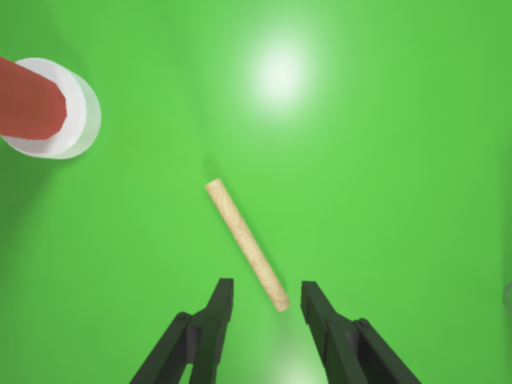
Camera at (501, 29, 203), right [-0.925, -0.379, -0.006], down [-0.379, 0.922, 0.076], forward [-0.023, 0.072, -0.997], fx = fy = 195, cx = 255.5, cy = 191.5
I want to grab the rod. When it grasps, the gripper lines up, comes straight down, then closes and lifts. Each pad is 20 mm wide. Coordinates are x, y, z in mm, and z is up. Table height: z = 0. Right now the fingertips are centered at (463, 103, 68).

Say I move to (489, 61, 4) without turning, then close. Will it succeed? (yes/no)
no

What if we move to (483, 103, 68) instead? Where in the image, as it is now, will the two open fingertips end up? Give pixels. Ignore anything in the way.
(208, 281) and (275, 283)

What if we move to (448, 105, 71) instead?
(252, 303) and (320, 306)

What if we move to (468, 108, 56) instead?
(228, 285) and (289, 287)
